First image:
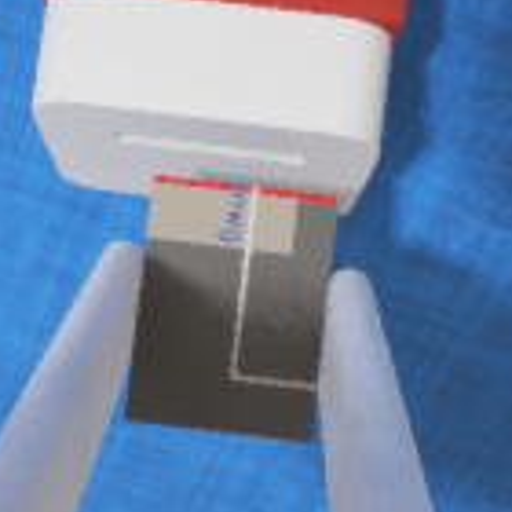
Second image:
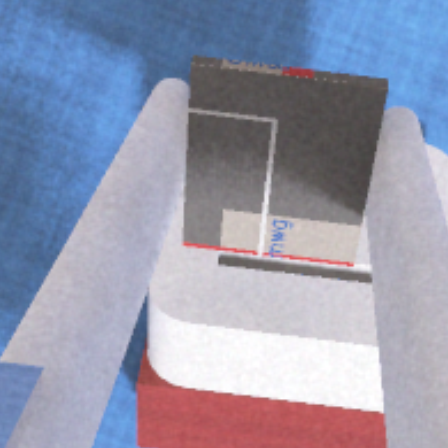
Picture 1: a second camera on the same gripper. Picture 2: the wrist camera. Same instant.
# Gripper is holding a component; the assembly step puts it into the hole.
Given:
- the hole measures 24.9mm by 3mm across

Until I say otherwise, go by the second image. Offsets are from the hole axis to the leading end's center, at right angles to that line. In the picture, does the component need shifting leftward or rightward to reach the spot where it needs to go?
It needs shifting rightward.

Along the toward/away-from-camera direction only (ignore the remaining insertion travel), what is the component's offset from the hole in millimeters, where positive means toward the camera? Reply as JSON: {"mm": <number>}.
{"mm": 3.1}
